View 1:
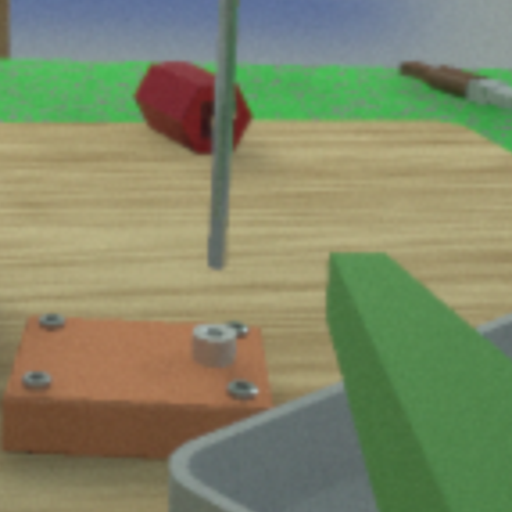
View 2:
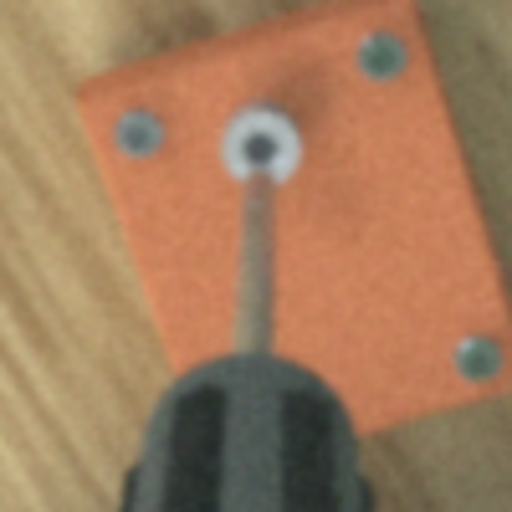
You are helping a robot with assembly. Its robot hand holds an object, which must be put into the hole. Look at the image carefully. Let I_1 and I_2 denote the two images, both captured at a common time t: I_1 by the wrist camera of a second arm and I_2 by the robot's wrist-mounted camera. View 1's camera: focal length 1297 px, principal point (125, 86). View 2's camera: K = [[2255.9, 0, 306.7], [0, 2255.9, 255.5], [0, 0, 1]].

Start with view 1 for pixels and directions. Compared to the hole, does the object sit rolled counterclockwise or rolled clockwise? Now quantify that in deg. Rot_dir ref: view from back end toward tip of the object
Unclear from this view: probably between 23° clockwise and 14° counterclockwise. I'd look again from closer, or from another side.
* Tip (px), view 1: (216, 267)
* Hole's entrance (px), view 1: (214, 332)
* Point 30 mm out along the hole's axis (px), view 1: (221, 176)
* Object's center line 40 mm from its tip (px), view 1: (226, 54)
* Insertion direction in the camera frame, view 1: [-0.03, 0.98, 0.20]
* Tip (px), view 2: (260, 184)
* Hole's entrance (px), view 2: (261, 149)
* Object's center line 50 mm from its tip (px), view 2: (253, 359)
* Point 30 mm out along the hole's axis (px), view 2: (258, 234)
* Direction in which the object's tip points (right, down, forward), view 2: [-0.01, -0.31, 0.95]
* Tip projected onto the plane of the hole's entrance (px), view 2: (261, 151)
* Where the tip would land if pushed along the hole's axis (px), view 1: (213, 331)
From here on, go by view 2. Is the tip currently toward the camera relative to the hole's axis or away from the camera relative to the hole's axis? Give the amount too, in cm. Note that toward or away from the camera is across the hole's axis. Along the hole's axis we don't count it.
Away, 0.01 cm
